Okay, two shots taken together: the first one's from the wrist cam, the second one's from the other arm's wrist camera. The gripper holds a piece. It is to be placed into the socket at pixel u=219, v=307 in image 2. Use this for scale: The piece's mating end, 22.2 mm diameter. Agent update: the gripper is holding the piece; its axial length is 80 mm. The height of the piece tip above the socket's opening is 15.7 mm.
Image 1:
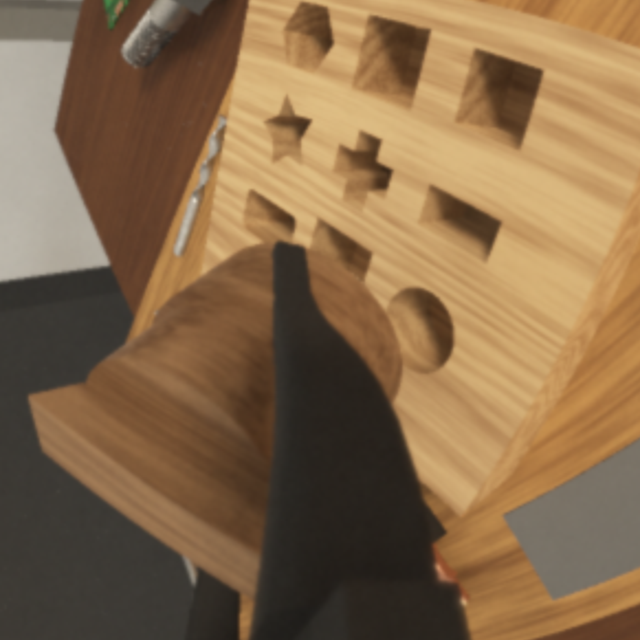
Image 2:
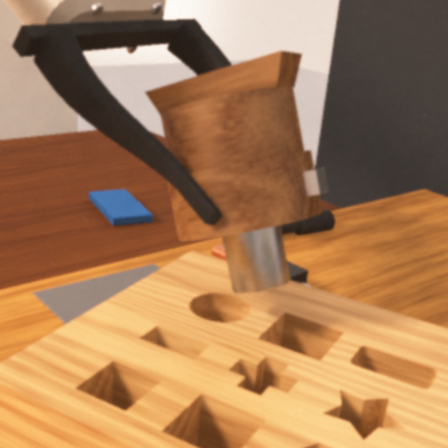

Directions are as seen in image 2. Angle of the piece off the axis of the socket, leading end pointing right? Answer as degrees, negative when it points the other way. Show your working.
Leading end at (261, 286)
50 mm back along its center line: (236, 154)
If it were straight, that would be at (277, 157)
The difference has a component of 40.9 px left
At about 2.81 px/mm, that's 40.9 / 2.81 = 14.6 mm
Its tail end leans asin(14.6 / 50) = 17° that way, so its leading end points right
=> +17
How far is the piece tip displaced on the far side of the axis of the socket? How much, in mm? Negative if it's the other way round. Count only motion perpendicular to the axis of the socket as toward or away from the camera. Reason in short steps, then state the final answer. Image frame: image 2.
Image 2: leading end at (261, 286), socket at (219, 307)
Image 1: leading end at (338, 301), socket at (417, 330)
Let g be the gap along the axis, d the offset away from image 2's camera, and s the offset to the right in image 2
s ≈ 15.1 mm
In image 2 it looks 9.2 mm out along the axis: 0.88 g + 0.47 d - 0.01 s = 9.2
In image 1 it looks -14.8 mm across the axis (down is positive): 0.92 d - 0.4 s = -14.8
Solving: g = 15.7 mm, d = -9.5 mm
=> -9.5
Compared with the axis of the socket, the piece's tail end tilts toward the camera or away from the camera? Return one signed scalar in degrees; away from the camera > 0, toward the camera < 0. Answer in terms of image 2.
+17
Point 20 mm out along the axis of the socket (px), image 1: (370, 347)
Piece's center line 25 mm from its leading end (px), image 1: (293, 349)
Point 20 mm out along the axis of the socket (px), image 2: (224, 261)
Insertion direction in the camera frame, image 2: [-0.08, 0.91, 0.41]
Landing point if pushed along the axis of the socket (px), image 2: (257, 323)
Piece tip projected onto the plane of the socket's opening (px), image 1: (375, 292)
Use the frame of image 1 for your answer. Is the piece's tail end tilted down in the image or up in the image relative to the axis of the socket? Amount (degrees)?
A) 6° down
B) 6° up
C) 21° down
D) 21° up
C
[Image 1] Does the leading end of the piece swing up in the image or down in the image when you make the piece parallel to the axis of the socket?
Down
